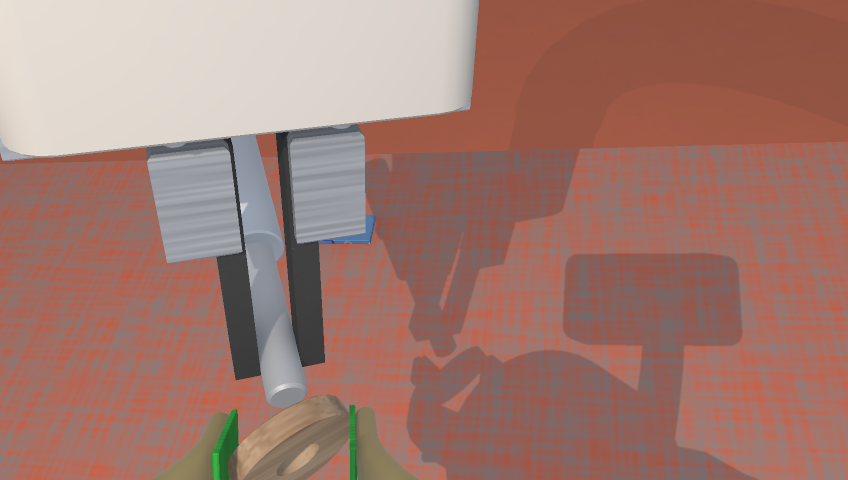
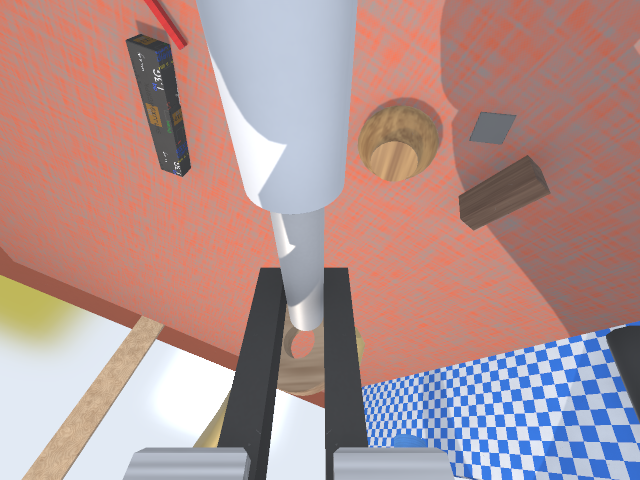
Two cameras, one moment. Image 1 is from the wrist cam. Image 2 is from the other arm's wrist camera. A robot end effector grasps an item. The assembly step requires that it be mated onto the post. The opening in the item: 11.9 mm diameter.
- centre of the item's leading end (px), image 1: (284, 438)
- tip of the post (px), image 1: (287, 397)
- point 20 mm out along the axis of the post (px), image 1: (303, 466)
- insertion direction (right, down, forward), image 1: [-0.31, -0.70, 0.64]
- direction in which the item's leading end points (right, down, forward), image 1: [-0.59, -0.67, 0.44]
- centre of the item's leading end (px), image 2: (298, 340)
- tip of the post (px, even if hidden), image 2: (306, 316)
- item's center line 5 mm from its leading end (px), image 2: (304, 344)
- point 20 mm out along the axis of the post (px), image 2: (308, 340)
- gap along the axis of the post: 1.32 cm
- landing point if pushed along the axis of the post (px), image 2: (296, 324)
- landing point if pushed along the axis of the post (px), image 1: (275, 394)

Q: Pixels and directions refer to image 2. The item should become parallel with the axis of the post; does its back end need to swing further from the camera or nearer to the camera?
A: nearer

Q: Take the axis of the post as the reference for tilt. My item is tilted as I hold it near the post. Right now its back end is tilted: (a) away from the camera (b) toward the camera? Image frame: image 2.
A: a

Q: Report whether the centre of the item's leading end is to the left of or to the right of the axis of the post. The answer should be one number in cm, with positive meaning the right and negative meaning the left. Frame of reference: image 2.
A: -0.37

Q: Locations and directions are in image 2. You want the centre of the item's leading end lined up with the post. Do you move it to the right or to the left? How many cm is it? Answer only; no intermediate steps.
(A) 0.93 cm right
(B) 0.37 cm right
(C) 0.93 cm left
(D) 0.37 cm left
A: B

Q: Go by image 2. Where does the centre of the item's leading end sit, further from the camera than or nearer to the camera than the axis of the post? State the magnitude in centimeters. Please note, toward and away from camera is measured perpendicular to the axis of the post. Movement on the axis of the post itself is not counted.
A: nearer, 0.24 cm

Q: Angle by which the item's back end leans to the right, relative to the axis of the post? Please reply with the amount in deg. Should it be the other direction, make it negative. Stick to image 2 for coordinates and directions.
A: 20.0

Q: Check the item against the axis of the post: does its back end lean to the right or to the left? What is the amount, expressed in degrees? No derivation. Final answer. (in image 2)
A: right, 20.0 degrees
